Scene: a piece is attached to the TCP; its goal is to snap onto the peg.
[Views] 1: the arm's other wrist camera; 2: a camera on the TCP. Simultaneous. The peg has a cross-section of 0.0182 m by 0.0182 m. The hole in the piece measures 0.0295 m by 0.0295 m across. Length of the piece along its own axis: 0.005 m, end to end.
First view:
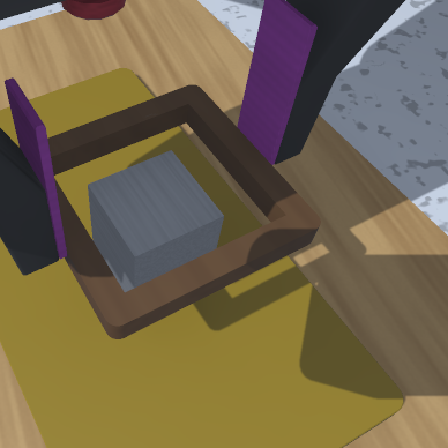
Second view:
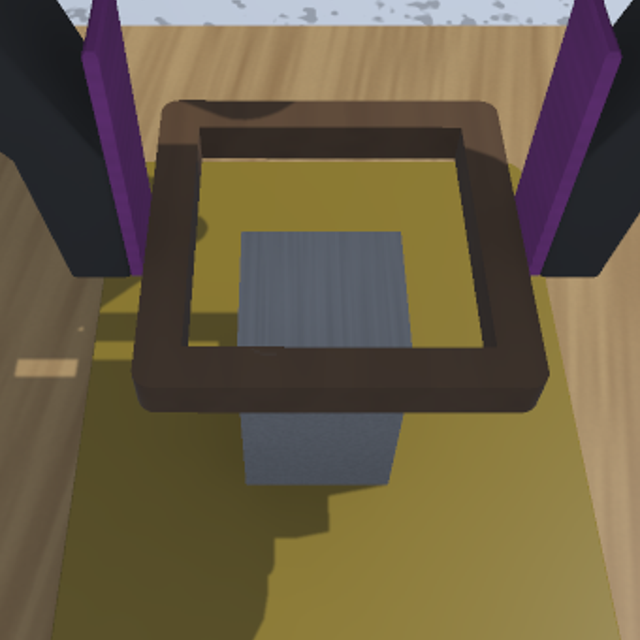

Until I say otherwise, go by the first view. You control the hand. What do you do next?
It's lined up and straight, so push it straight on.
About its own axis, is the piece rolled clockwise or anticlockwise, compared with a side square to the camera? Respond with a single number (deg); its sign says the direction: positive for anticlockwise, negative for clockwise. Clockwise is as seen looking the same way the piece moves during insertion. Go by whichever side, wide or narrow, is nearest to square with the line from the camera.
34
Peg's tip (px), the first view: (154, 199)
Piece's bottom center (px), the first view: (159, 204)
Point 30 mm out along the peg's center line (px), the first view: (162, 63)
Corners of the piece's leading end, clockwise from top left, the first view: (14, 170), (193, 101), (317, 241), (112, 344)
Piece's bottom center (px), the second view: (332, 257)
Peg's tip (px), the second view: (323, 295)
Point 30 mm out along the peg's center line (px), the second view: (336, 76)
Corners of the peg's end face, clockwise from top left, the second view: (241, 231), (401, 231), (414, 367), (236, 367)
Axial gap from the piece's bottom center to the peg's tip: 2.7 mm
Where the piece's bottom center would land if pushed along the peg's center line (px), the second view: (331, 272)
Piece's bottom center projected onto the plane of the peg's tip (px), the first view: (158, 213)
